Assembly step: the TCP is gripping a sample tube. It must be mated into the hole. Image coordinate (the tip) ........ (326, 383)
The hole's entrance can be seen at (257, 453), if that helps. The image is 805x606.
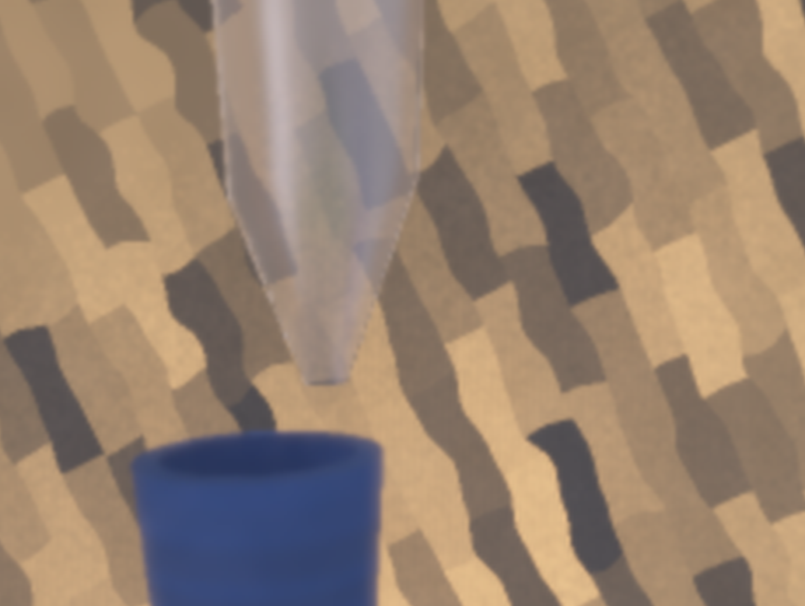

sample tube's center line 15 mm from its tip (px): (319, 65)
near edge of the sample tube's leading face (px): (327, 385)
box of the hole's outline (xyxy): [157, 434, 357, 477]
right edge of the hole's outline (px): (357, 448)
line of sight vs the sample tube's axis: 85°
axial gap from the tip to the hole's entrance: 2.9 mm
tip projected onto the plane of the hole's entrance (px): (326, 432)
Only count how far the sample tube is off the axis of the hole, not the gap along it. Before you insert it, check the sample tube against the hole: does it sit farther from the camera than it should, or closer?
Farther
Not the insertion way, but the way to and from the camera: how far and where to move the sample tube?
5.8 mm closer to the camera
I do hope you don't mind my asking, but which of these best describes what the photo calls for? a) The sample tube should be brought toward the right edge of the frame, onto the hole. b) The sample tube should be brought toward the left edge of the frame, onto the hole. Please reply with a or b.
b
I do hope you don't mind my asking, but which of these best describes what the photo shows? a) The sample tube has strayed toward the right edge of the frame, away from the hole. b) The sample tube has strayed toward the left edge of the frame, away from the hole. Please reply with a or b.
a
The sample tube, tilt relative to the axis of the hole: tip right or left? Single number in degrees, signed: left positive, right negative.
-2
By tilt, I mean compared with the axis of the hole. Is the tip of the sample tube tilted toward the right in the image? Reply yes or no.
yes
